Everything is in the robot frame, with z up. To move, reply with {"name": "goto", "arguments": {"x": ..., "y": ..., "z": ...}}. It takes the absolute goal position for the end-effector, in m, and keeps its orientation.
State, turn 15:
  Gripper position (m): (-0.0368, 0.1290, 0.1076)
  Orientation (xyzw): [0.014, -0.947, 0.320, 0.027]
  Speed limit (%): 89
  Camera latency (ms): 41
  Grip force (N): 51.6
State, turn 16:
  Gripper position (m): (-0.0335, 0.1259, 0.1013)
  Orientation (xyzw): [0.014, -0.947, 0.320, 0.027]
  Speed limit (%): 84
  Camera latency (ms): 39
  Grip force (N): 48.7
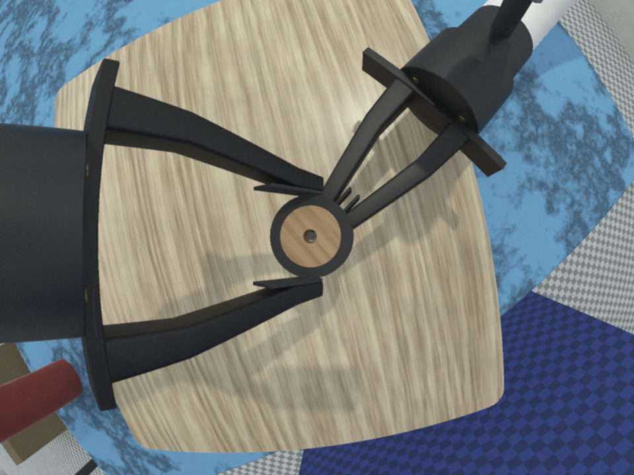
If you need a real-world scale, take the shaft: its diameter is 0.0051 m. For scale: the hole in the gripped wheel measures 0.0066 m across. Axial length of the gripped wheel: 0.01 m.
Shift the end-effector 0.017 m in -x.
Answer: {"name": "goto", "arguments": {"x": -0.0505, "y": 0.1259, "z": 0.1013}}

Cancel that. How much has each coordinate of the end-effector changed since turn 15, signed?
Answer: (0.0033, -0.0031, -0.0063)
